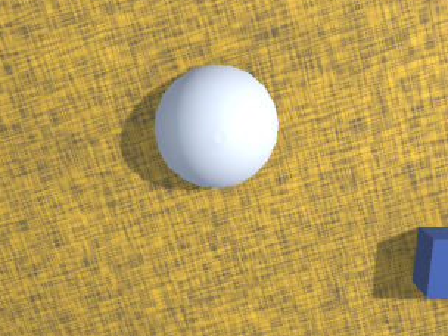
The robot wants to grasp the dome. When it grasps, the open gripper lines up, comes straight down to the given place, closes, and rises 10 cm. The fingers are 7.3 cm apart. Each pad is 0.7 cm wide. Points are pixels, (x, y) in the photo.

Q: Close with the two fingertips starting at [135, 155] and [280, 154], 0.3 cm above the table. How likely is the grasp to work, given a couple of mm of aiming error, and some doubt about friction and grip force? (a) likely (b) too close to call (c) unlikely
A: b
